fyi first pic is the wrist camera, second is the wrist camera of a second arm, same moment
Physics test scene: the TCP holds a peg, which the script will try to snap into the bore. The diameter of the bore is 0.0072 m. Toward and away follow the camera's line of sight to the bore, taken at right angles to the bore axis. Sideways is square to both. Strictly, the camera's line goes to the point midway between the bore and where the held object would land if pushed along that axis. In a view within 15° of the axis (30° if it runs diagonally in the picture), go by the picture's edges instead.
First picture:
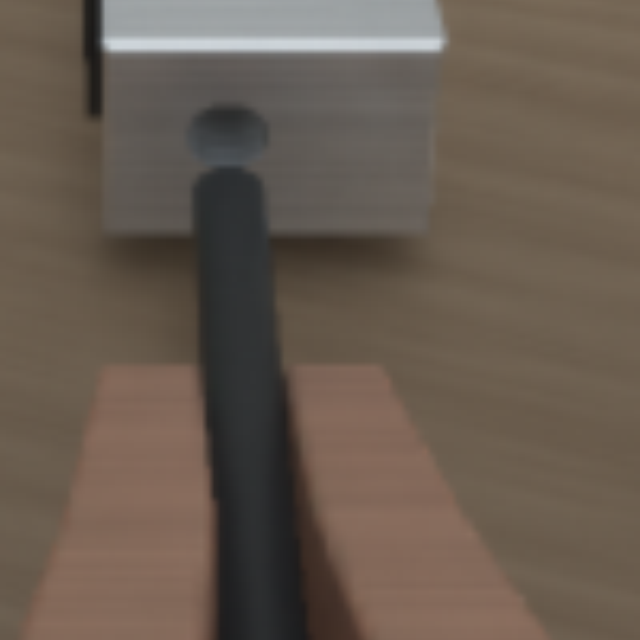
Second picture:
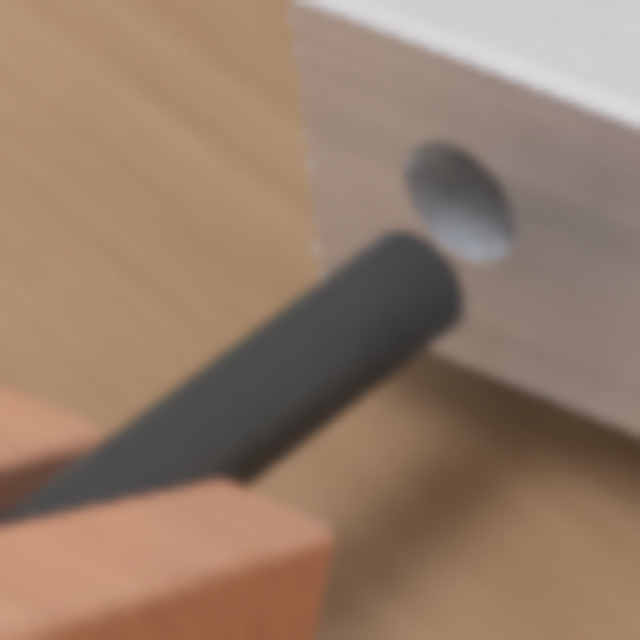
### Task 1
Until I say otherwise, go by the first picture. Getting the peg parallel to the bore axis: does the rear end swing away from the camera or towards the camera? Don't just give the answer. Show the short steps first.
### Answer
Leading end at (227, 189)
30 mm back along its center line: (248, 467)
If it were straight, that would be at (247, 481)
The difference has a component of 13.3 px towards the camera
At about 9.81 px/mm, that's 13.3 / 9.81 = 1.4 mm
Its rear end leans asin(1.4 / 30) = 3° that way, so its leading end points away from the camera
Answer: Away
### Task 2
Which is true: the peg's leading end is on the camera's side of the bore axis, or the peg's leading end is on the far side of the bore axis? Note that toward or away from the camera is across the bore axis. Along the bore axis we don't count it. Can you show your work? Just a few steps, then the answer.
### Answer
The first picture: leading end at (227, 189), bore at (227, 137)
The second picture: leading end at (424, 276), bore at (459, 201)
Let g be the gap along the axis, d the offset away from the first picture's camera, and s the offset to the right in the first picture
s ≈ -0.3 mm
In the first picture it looks 4.4 mm out along the axis: 0.66 g + 0.75 d = 4.4
In the second picture it looks 1.9 mm across the axis (down is positive): 0.73 d + 0.69 s = 1.9
Solving: g = 3.4 mm, d = 2.9 mm
Answer: Far side
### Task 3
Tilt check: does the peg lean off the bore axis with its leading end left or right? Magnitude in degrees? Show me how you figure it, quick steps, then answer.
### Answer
Leading end at (227, 189)
30 mm back along its center line: (248, 467)
If it were straight, that would be at (247, 481)
The difference has a component of 2.4 px right
At about 13.91 px/mm, that's 2.4 / 13.91 = 0.2 mm
Its rear end leans asin(0.2 / 30) = 0° that way
Answer: 0°
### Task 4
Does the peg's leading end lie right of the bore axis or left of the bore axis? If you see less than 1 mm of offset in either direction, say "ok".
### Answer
ok
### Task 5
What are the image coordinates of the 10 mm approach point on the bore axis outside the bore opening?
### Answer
(233, 219)
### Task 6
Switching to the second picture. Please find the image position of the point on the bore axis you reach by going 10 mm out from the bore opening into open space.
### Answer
(342, 295)
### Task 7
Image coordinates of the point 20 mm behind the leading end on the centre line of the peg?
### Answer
(180, 461)
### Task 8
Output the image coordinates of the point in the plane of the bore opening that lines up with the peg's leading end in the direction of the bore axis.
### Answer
(462, 245)
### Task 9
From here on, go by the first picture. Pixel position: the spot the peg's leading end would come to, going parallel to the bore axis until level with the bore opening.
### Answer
(226, 163)
